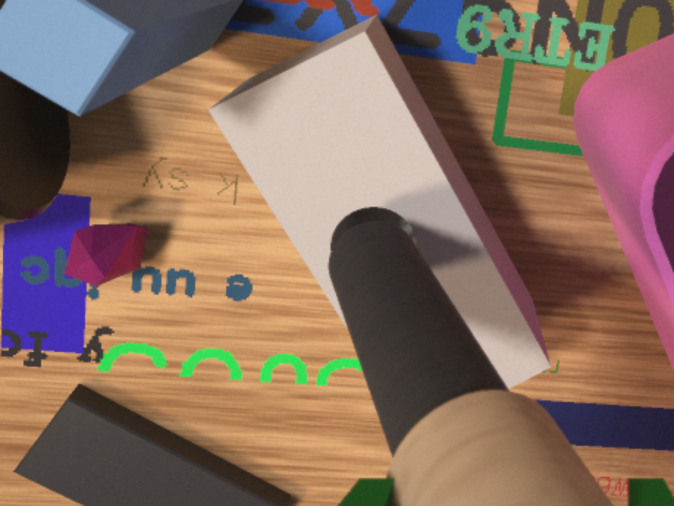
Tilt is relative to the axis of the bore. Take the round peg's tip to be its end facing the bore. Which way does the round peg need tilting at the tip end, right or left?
Right

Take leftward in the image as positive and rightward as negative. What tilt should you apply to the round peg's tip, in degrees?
-14°

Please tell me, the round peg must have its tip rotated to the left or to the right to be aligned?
To the right.
